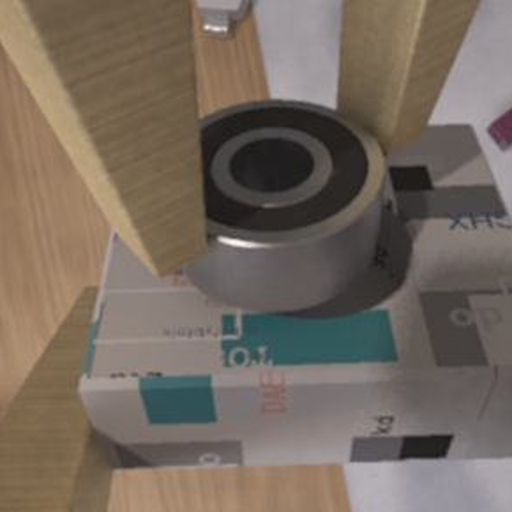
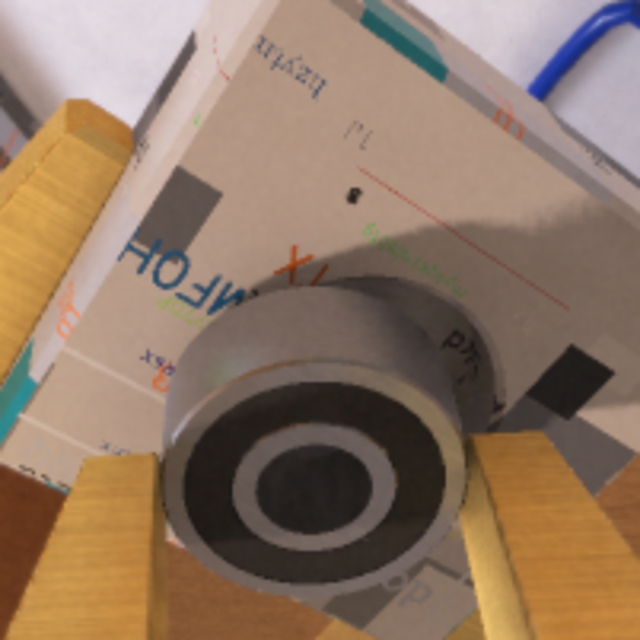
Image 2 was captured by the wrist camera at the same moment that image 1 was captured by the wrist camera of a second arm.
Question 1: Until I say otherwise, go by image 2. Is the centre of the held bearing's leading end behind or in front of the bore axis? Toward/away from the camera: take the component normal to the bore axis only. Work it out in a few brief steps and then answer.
Image 2: leading end at (308, 414), bore at (355, 414)
Image 1: leading end at (274, 233), bore at (312, 241)
Let g be the gap along the axis, d the offset away from image 2's camera, and s the offset to the right in image 2
s ≈ -4.4 mm
In image 2 it looks -1.1 mm out along the axis: 0.57 g + 0.82 d + 0.03 s = -1.1
In image 1 it looks 1.0 mm out along the axis: 0.76 g - 0.39 d + 0.51 s = 1.0
Solving: g = 2.7 mm, d = -3.1 mm
Final answer: in front

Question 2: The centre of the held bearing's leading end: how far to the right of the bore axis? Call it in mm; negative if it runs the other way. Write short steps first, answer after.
Leading end at (308, 414), bore at (355, 414)
Gap along the axis ≈ 2.7 mm
Pushed straight in, it lands at (305, 399)
Its miss has a component of 46.3 px to the left
Scale that way ≈ 10.47 px/mm
Offset = 46.3 / 10.47 = 4.4 mm
Final answer: -4.4

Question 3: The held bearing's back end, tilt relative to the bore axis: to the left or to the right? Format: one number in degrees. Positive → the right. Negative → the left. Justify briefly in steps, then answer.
Leading end at (308, 414)
10 mm back along its center line: (313, 482)
If it were straight, that would be at (320, 478)
The difference has a component of 7.8 px to the left
At about 11.44 px/mm, that's 7.8 / 11.44 = 0.7 mm
Its back end leans asin(0.7 / 10) = 4° that way, so its leading end points to the right
Final answer: -4
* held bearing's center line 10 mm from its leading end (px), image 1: (271, 171)
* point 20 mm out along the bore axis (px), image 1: (318, 104)
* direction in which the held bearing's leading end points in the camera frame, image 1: [0.05, 0.58, 0.81]
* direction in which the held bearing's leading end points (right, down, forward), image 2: [0.00, -0.71, 0.70]
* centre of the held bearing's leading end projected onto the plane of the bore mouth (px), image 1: (274, 248)

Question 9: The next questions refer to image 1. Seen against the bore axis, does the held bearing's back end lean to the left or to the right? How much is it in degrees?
1° left
